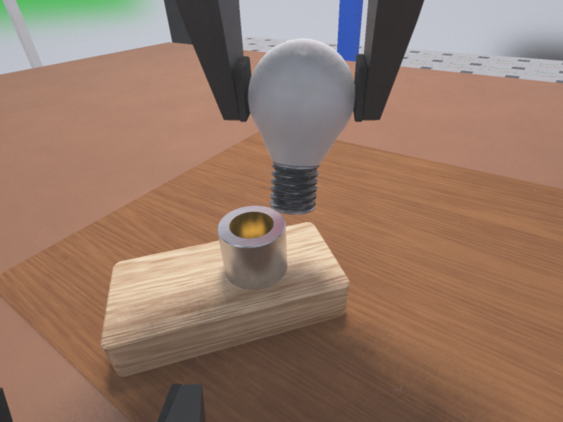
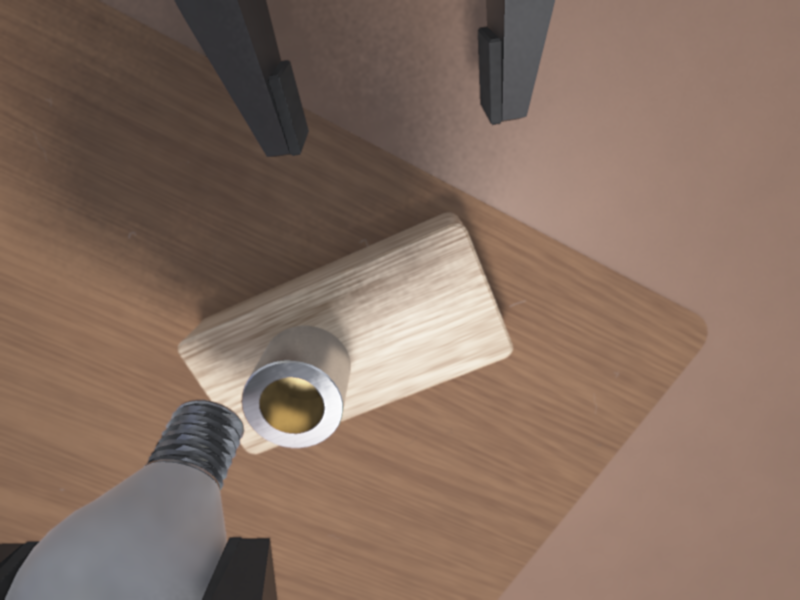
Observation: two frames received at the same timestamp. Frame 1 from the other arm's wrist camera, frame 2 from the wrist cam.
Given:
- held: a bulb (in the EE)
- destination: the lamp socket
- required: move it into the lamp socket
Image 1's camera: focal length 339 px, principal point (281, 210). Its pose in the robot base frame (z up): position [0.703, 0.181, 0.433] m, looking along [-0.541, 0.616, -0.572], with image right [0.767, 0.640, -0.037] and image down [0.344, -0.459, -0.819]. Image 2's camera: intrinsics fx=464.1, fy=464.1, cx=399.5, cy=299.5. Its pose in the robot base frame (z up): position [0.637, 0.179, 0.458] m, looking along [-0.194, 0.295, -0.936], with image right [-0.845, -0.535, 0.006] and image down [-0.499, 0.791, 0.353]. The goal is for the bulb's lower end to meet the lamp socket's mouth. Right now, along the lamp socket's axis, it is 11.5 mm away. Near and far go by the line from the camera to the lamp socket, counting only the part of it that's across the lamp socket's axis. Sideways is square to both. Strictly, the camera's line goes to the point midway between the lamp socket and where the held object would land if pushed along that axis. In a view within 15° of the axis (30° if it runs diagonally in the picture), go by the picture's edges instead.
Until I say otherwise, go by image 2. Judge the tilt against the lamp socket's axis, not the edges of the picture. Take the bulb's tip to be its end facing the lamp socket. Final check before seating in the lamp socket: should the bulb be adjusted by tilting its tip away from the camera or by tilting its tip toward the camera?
It should be adjusted by tilting its tip 16° away from the camera.

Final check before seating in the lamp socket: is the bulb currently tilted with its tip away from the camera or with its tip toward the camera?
It is tilted with its tip 16° toward the camera.
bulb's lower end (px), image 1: (292, 207)
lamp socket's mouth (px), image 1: (251, 224)
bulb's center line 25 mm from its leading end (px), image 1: (298, 137)
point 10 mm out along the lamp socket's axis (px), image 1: (249, 203)
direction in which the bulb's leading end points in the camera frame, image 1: [-0.07, 0.94, 0.33]
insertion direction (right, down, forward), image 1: [0.04, 0.82, 0.57]
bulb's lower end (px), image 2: (210, 421)
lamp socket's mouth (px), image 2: (292, 406)
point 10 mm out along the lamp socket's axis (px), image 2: (283, 429)
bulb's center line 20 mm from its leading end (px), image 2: (173, 499)
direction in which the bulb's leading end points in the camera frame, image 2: [0.06, -0.60, 0.80]
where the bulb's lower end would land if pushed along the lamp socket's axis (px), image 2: (227, 395)
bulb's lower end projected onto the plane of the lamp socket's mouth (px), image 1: (292, 232)
